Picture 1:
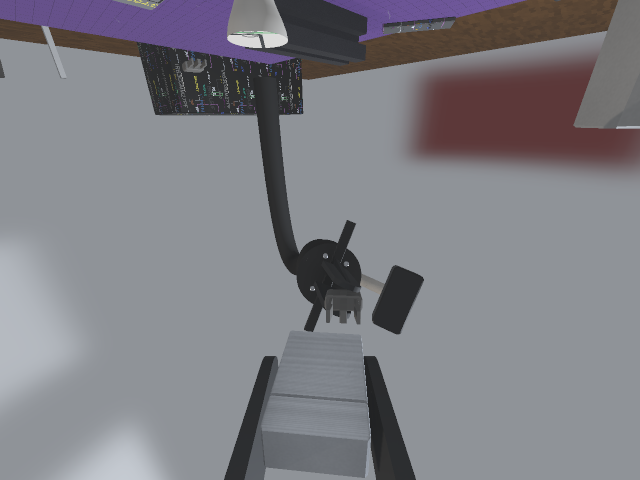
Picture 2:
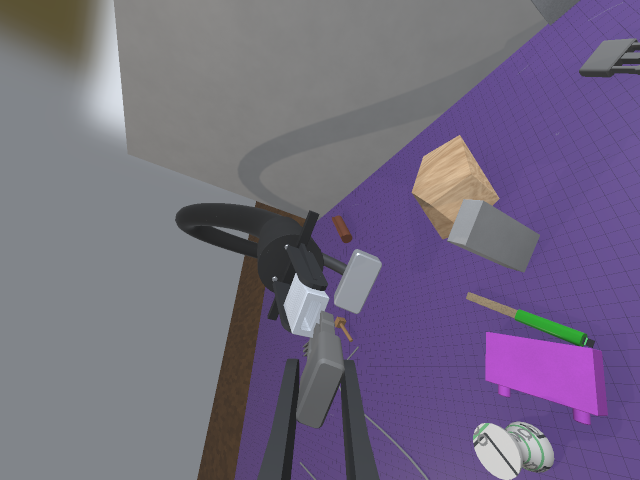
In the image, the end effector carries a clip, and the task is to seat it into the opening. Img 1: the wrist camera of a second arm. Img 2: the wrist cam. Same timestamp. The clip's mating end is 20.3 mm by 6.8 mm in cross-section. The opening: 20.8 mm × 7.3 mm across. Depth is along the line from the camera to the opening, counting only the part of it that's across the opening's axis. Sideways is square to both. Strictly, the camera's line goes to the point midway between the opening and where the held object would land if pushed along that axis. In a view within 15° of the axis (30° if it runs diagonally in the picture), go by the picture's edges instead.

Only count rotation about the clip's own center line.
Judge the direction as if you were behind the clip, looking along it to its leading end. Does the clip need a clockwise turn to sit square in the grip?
no
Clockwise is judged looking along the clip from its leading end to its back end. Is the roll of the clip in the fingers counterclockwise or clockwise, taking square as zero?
counterclockwise
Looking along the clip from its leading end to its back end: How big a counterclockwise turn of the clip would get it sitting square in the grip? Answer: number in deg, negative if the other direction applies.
-20.5
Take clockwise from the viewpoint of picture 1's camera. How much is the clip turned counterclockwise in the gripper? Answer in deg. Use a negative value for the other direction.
20.5
